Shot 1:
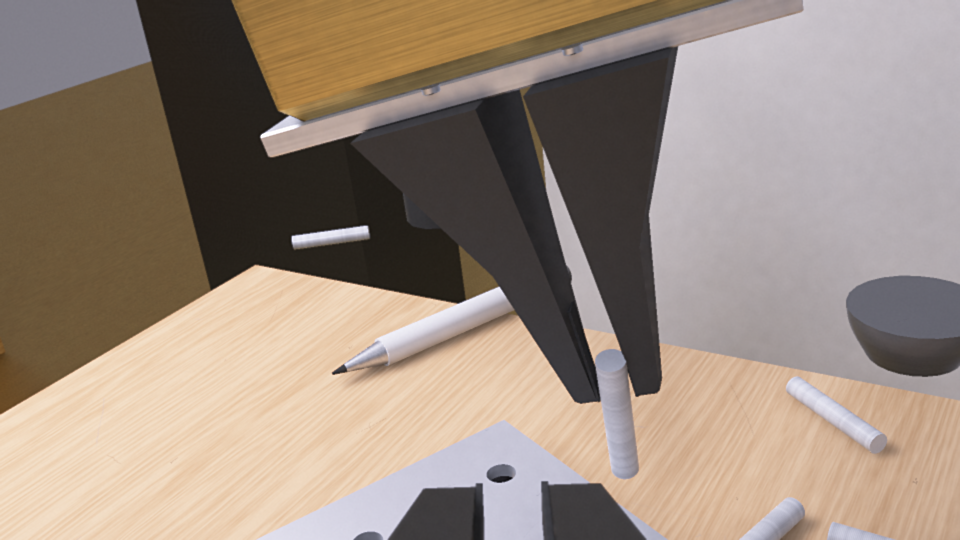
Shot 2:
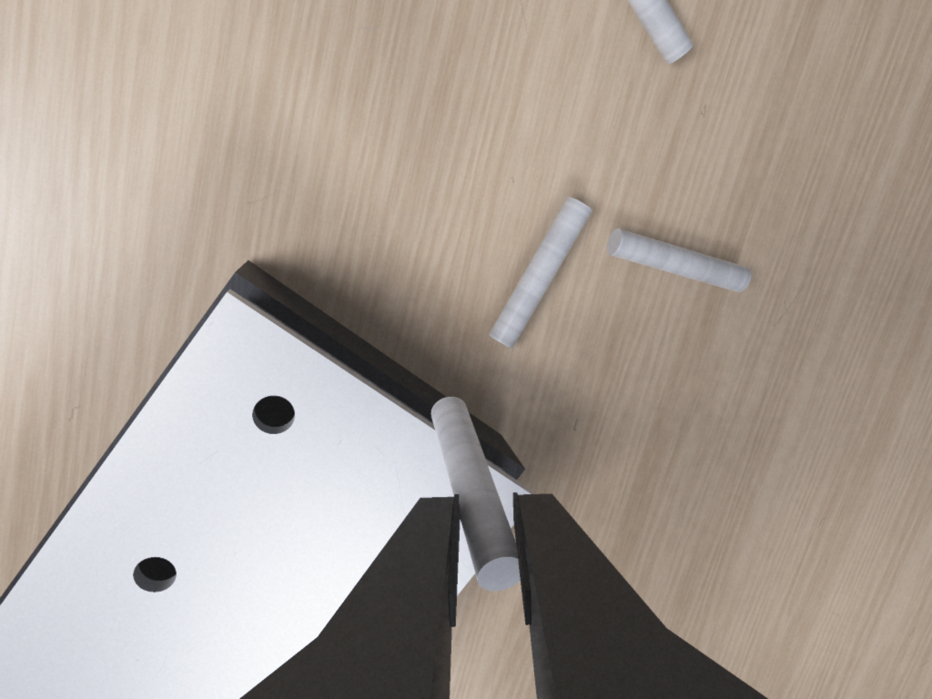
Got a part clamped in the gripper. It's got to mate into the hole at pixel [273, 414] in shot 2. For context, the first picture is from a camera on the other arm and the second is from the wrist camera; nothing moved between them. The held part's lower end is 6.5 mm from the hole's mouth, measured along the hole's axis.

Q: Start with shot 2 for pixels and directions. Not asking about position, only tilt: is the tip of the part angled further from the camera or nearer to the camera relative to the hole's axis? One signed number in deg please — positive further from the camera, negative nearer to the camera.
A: -16
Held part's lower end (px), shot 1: (625, 467)
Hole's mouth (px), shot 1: (501, 473)
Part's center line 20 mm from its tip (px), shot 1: (619, 422)
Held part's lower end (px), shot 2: (448, 411)
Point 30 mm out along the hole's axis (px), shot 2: (259, 474)
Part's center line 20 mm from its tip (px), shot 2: (468, 472)
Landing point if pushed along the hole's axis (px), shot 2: (443, 402)
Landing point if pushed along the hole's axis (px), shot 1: (626, 486)
